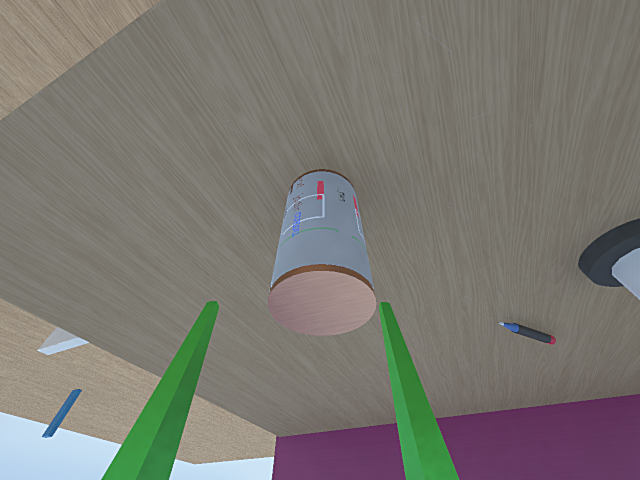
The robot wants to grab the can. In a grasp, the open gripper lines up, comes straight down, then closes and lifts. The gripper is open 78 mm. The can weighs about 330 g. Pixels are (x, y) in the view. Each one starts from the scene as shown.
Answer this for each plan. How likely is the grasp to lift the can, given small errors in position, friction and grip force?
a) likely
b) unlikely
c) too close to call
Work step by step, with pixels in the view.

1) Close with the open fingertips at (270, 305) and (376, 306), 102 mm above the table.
Way in: clear.
The fingers overlap it by 20 mm from their tips.
They meet a corner or a slope.
That's too steep for friction to hold.
Answer: b

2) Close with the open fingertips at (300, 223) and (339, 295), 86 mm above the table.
Way in: clear.
The fingers overlap it by 36 mm from their tips.
Width at the pads: 65 mm
Once gripped, the pads press on it head-on.
Weight: about 330 g
Center of mass: (322, 242), 1 mm horizontally from the middle of where it's gripped
The pads can hold that.
Answer: a

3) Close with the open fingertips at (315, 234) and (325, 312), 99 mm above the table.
Way in: clear.
The fingers overlap it by 23 mm from their tips.
Width at the pads: 65 mm
Once gripped, the pads press on it head-on.
Weight: about 330 g
Center of mass: (322, 242), 1 mm horizontally from the middle of where it's gripped
The pads can hold that.
Answer: a

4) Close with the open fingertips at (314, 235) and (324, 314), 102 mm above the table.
Way in: clear.
The fingers overlap it by 20 mm from their tips.
Width at the pads: 65 mm
Once gripped, the pads press on it head-on.
Weight: about 330 g
Center of mass: (322, 242), 1 mm horizontally from the middle of where it's gripped
The pads can hold that.
Answer: a

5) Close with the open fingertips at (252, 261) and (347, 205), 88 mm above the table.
Way in: clear.
The fingers overlap it by 34 mm from their tips.
They meet a corner or a slope.
That's too steep for friction to hold.
Answer: b

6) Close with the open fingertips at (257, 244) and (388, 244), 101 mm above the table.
Way in: clear.
The fingers overlap it by 21 mm from their tips.
They meet a corner or a slope.
That's too steep for friction to hold.
Answer: b

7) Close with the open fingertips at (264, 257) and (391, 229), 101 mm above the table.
Way in: clear.
The fingers overlap it by 21 mm from their tips.
They only catch its edge, so the first finger pushes it aside.
Answer: b

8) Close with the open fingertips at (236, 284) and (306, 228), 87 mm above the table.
Way in: a finger hits the can at (307, 272).
Answer: b
